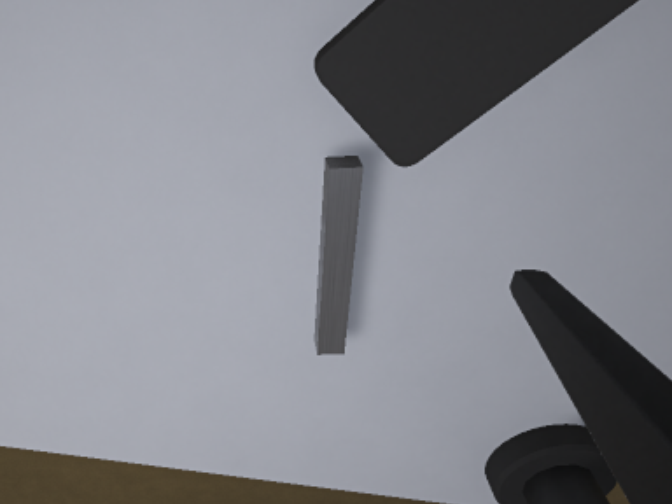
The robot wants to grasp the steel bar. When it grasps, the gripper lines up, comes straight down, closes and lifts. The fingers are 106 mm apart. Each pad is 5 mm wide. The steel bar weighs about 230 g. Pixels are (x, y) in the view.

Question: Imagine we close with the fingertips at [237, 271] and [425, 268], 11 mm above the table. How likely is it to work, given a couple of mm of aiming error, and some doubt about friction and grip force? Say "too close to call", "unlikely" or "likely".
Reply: too close to call
